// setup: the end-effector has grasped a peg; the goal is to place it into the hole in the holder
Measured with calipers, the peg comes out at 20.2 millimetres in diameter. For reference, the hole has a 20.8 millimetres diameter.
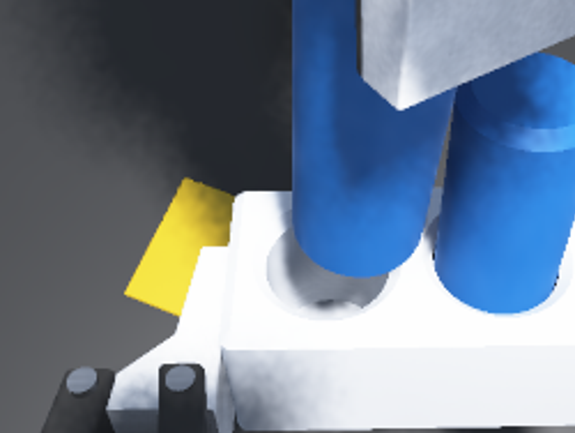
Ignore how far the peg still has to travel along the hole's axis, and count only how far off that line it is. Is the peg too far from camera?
No
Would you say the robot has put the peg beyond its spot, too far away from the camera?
No
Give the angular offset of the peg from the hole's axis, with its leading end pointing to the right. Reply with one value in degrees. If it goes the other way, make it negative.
-3
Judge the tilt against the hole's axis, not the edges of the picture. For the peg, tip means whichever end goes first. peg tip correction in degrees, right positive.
3
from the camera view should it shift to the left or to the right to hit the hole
to the left
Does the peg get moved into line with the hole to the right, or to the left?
left
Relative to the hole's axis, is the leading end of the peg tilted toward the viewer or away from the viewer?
Away
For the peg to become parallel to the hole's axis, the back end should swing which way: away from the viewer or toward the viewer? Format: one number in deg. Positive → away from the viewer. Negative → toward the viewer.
6
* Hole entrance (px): [327, 257]
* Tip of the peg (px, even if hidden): [357, 227]
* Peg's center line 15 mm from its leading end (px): [363, 167]
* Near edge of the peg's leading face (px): [357, 272]
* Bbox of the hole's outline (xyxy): [264, 210, 390, 309]
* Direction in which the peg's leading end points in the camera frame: [-0.05, 0.63, 0.78]
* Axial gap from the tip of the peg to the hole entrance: 8.4 mm
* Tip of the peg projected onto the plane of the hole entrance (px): [356, 260]
